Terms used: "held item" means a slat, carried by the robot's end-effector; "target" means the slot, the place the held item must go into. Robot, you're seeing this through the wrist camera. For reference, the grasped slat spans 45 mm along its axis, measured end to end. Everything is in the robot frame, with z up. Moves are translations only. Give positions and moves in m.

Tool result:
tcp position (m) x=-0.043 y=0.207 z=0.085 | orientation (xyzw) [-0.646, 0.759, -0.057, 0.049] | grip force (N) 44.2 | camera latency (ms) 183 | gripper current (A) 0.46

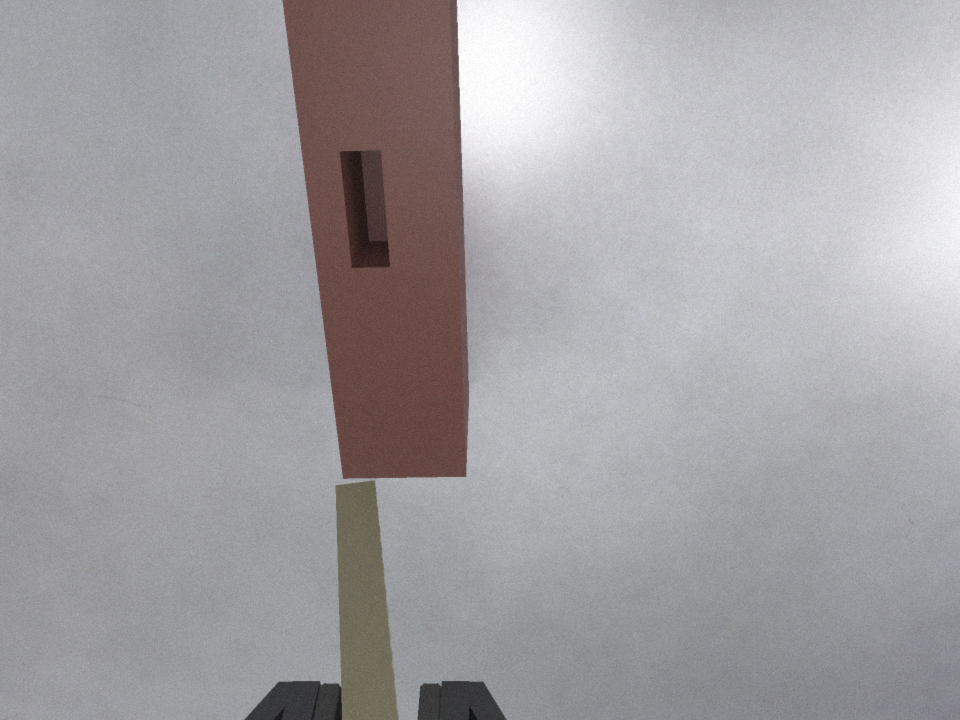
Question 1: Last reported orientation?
[-0.646, 0.759, -0.057, 0.049]
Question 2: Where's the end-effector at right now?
x=-0.043 y=0.207 z=0.085
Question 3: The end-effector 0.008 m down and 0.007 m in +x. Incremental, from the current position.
x=0.007 y=0.000 z=-0.008
